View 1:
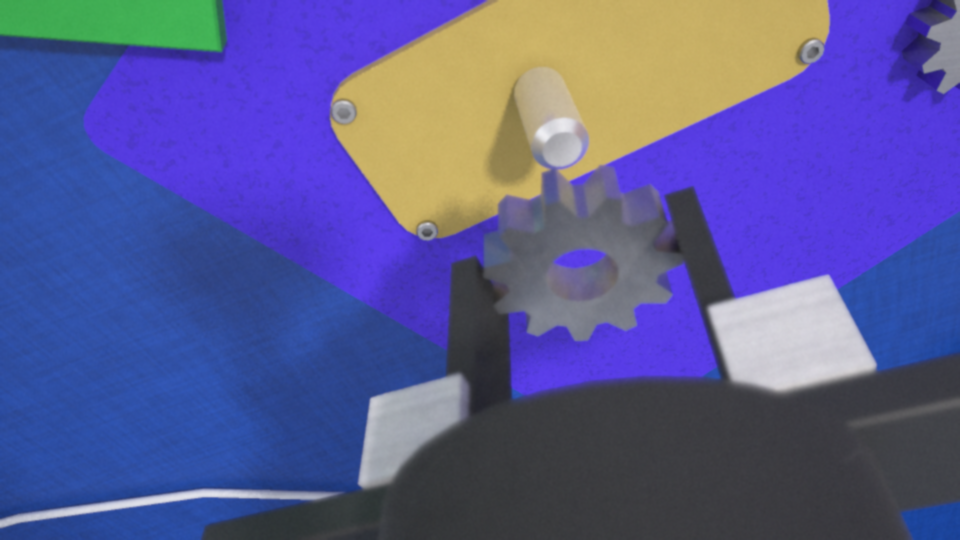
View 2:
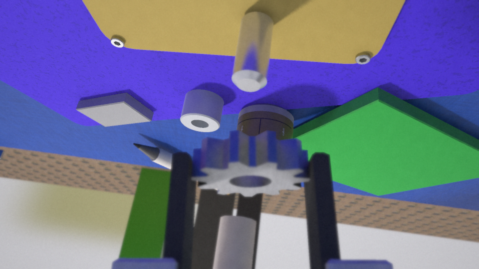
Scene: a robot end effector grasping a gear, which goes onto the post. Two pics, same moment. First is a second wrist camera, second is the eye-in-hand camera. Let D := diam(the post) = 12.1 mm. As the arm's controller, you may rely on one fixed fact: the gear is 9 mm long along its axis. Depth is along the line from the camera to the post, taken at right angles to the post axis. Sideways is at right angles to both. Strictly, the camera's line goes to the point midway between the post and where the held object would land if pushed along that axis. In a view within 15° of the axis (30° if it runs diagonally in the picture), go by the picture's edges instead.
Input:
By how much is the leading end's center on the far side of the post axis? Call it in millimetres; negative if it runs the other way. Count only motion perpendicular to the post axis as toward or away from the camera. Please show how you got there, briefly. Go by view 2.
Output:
View 2: leading end at x=250, y=153, post at x=248, y=85
View 1: leading end at x=577, y=242, post at x=562, y=149
Let g be the gap along the axis, d the offset away from view 2's camera, and s the offset to the right in view 2
s ≈ 3.4 mm
In view 2 it looks 20.1 mm out along the axis: 0.84 g + 0.53 d - 0.01 s = 20.1
In view 1 it looks 16.5 mm out along the axis: 0.54 g - 0.84 d - 0.03 s = 16.5
Solving: g = 25.9 mm, d = -3.1 mm
Final answer: -3.1
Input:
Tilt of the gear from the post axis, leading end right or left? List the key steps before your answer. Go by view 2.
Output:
Leading end at x=250, y=153
10 mm back along its center line: x=250, y=186
If it were straight, that would be at x=246, y=186
The difference has a component of 4.2 px right
At about 3.47 px/mm, that's 4.2 / 3.47 = 1.2 mm
Its back end leans asin(1.2 / 10) = 7° that way, so its leading end points left
Final answer: left
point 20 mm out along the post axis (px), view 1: x=583, y=204
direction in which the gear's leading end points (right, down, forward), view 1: [0.00, -0.70, 0.72]
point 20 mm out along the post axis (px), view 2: x=241, y=139
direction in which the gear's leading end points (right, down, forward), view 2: [0.01, -0.91, 0.41]
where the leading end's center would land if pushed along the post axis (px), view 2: x=259, y=81
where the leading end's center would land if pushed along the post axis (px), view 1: x=550, y=167
